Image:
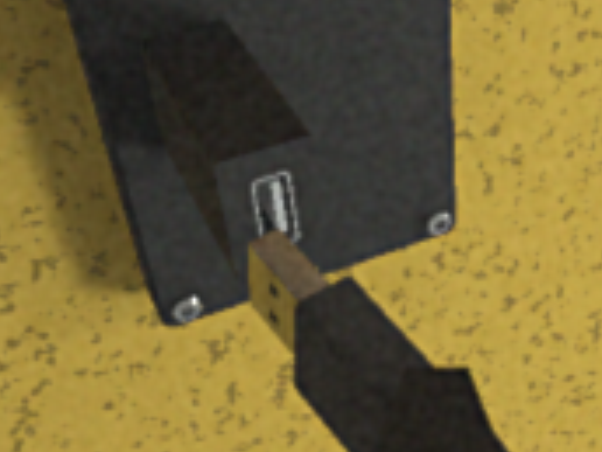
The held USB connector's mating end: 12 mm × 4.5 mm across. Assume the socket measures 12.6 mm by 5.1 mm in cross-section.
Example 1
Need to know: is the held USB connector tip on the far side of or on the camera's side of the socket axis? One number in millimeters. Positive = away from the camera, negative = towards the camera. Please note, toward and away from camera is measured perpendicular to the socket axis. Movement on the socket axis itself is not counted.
-14.9

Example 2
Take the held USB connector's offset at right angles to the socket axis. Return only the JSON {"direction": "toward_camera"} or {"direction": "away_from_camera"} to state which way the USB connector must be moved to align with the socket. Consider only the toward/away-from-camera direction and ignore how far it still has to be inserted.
{"direction": "away_from_camera"}

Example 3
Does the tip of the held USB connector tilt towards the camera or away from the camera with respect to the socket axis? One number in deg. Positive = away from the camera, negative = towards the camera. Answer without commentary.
-16

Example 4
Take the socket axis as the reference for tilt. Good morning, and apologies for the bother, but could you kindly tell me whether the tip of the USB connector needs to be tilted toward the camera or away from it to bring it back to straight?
Away

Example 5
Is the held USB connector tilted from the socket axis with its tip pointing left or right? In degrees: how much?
Left, 8°

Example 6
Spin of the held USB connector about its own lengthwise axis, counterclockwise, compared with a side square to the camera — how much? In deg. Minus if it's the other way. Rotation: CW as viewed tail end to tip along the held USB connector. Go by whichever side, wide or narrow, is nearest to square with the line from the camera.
-24

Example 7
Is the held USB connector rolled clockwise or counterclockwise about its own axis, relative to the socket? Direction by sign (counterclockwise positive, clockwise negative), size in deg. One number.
-2
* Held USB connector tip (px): (263, 266)
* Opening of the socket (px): (275, 212)
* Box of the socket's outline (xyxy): [253, 173, 296, 249]
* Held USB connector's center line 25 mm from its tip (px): (386, 408)
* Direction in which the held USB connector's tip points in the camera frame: [-0.63, -0.64, 0.45]
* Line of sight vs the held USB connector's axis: 57°
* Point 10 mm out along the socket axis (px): (299, 249)
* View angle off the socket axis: 39°
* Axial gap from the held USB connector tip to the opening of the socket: 25.9 mm
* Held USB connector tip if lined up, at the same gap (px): (342, 316)
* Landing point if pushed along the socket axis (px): (201, 160)
